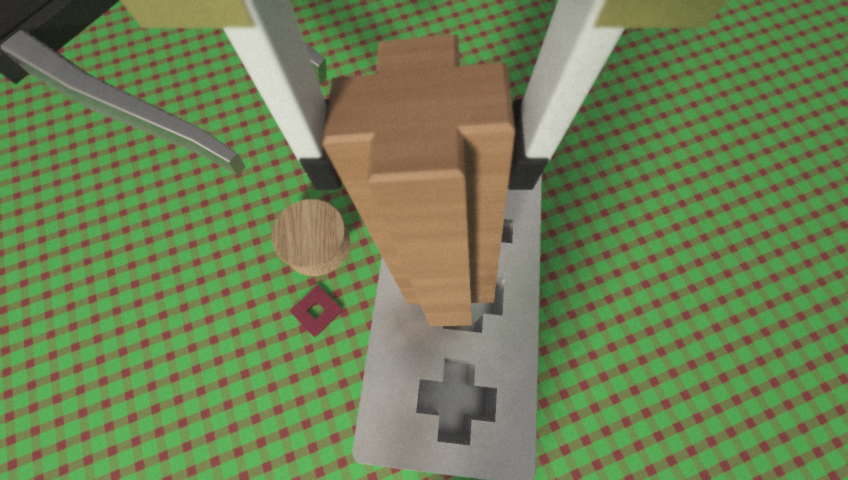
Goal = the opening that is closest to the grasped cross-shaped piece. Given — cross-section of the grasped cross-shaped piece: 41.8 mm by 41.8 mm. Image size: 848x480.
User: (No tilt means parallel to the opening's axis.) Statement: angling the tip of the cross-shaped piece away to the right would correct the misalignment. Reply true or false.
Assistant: false
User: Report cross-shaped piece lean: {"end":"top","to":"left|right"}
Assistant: {"end":"top","to":"left"}
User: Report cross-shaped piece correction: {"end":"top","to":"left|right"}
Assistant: {"end":"top","to":"right"}
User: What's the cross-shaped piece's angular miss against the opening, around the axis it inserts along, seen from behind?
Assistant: 6 degrees counterclockwise
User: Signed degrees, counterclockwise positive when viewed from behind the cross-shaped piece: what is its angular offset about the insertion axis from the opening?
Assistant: +6
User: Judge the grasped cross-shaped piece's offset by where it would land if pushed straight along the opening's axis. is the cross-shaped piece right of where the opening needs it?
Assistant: no
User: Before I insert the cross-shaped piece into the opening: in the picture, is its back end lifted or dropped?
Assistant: Lifted
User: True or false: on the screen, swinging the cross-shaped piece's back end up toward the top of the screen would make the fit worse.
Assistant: True
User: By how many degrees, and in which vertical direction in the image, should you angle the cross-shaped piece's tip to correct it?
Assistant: 7° up
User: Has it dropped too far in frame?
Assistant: Yes
